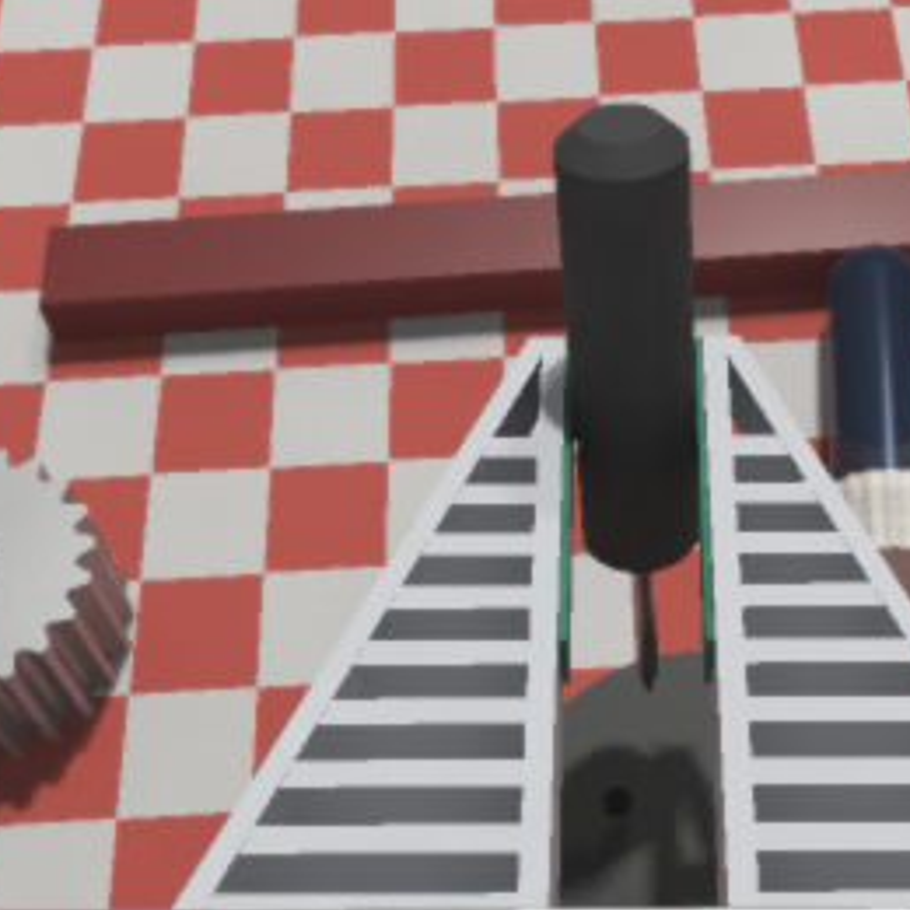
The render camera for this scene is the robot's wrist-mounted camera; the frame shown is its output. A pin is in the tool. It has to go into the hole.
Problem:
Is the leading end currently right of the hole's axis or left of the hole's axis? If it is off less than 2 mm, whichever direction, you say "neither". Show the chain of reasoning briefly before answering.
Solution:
Leading end at [648, 692], hole at [617, 802]
Gap along the axis ≈ 10.9 mm
Pushed straight in, it lands at [648, 733]
Its miss has a component of 31.8 px right
Scale that way ≈ 9.69 px/mm
Offset = 31.8 / 9.69 = 3.3 mm
=> Right
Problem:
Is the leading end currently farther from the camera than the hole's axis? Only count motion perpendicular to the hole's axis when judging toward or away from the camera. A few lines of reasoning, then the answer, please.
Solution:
Leading end at [648, 692], hole at [617, 802]
Gap along the axis ≈ 10.9 mm
Pushed straight in, it lands at [648, 733]
Its miss has a component of 68.2 px farther from the camera
Scale that way ≈ 9.26 px/mm
Offset = 68.2 / 9.26 = 7.4 mm
=> Yes
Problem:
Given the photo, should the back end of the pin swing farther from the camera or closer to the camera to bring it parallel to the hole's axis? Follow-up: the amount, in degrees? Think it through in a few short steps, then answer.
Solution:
If it were straight, the pin would be seen about 23° from end-on
It's seen about 43° from end-on
Its back end leans 43 - 23 = 20° farther from the camera, so its leading end points closer to the camera
=> Closer, 20°
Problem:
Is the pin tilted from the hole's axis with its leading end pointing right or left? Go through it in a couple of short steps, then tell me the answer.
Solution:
Leading end at [648, 692]
50 mm back along its center line: [627, 266]
If it were straight, that would be at [651, 427]
The difference has a component of 21.8 px left
At about 12.85 px/mm, that's 21.8 / 12.85 = 1.7 mm
Its back end leans asin(1.7 / 50) = 2° that way, so its leading end points right
=> Right
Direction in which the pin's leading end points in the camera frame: [0.04, 0.79, 0.61]
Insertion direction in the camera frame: [0.01, 0.53, 0.85]
